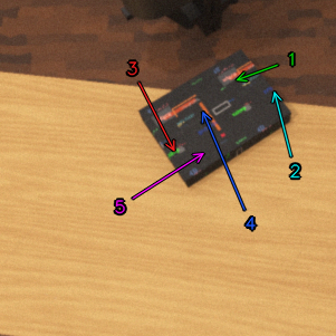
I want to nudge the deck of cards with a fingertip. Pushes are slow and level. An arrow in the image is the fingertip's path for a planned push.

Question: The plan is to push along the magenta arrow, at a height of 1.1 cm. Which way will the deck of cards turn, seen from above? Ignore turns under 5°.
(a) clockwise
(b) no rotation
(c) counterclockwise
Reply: c
